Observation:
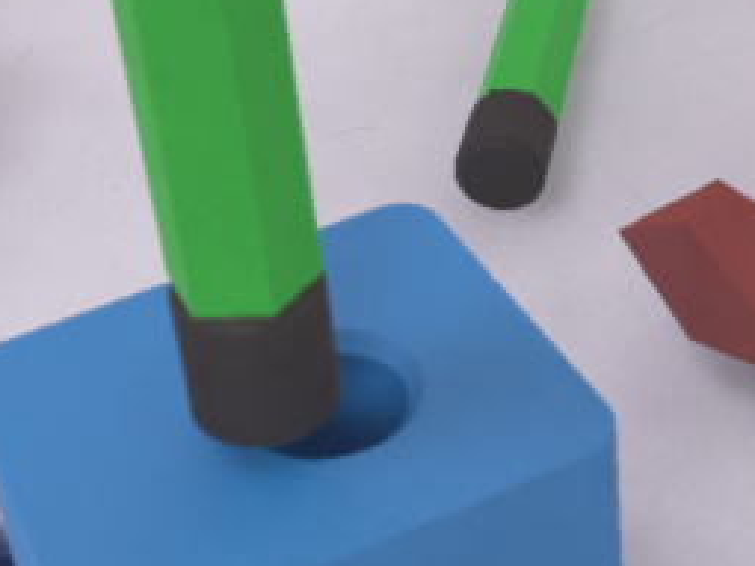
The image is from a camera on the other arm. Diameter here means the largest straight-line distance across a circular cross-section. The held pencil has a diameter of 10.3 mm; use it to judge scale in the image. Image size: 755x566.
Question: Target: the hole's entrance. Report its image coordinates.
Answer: [326, 391]
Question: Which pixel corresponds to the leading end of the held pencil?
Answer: [267, 405]
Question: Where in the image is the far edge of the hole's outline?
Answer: [317, 341]
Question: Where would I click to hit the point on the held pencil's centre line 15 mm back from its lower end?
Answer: [236, 227]
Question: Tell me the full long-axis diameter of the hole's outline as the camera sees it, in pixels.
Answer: 160
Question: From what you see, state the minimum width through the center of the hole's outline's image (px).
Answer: 105
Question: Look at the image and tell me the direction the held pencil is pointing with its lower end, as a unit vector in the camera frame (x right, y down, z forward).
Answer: [0.10, 0.83, 0.54]
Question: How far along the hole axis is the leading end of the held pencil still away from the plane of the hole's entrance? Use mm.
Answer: 1.7 mm
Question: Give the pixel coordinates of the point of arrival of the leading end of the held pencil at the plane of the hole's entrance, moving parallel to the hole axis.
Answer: [270, 424]
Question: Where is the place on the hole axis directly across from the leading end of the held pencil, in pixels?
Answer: [324, 373]
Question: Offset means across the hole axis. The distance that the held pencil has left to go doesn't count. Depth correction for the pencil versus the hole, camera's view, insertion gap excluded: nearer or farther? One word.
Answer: farther
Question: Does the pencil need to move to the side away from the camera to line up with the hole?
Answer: Yes
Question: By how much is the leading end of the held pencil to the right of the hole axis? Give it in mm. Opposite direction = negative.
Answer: -4.2
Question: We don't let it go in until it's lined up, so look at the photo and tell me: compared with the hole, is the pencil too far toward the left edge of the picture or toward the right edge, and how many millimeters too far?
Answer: Toward the left edge, 4.2 mm
